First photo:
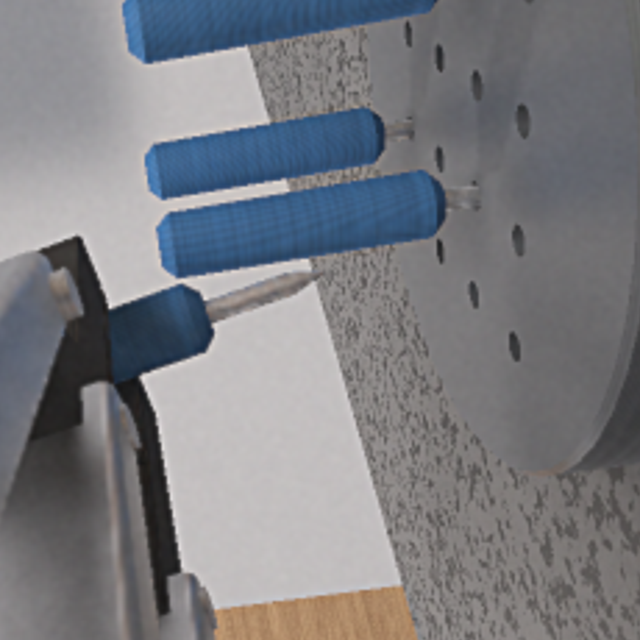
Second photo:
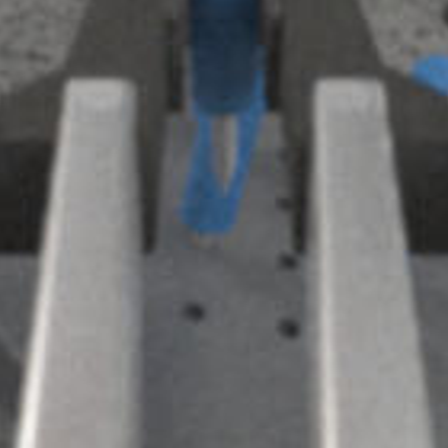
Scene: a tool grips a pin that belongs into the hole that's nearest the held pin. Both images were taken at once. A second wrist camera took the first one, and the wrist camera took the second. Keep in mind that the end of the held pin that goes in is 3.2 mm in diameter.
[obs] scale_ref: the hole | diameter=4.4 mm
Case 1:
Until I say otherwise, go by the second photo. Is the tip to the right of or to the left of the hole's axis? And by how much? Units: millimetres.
Right, 0.1 mm

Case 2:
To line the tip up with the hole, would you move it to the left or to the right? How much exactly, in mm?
Left, 0.1 mm

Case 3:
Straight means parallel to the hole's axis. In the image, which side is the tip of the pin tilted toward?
Right

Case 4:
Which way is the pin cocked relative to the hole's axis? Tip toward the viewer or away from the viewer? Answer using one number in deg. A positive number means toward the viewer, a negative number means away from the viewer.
-3

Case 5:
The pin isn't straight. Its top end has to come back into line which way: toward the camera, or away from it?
away
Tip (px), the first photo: (325, 271)
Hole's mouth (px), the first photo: (518, 240)
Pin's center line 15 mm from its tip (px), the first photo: (218, 308)
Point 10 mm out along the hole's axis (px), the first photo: (441, 253)
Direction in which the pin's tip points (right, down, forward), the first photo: [0.93, -0.33, -0.17]
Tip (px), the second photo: (223, 193)
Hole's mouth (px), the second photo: (194, 311)
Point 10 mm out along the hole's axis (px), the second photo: (205, 266)
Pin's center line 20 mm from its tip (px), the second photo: (223, 86)
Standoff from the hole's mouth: 25.3 mm
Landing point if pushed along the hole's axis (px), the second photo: (194, 311)
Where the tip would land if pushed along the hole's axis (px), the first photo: (518, 240)
